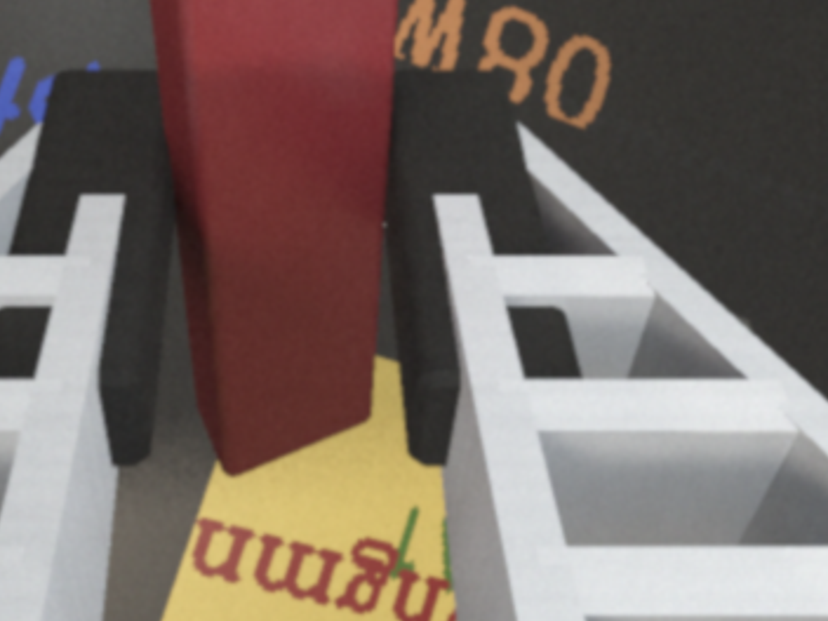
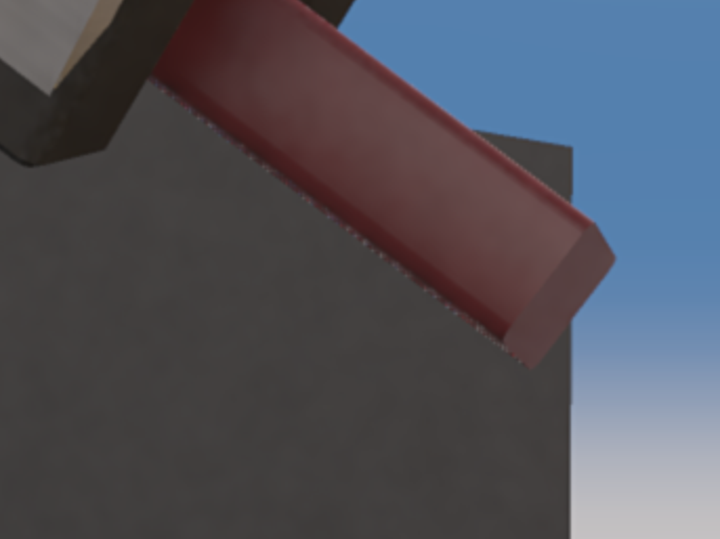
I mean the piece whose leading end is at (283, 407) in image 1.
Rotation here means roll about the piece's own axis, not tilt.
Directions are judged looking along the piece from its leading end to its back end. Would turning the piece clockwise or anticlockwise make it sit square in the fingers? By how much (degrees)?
Anticlockwise, 23°
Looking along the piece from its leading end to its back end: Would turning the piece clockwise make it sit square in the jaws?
No
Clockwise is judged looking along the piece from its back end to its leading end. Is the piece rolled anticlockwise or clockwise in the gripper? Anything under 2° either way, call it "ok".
Anticlockwise
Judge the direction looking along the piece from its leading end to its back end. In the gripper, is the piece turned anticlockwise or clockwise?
Clockwise
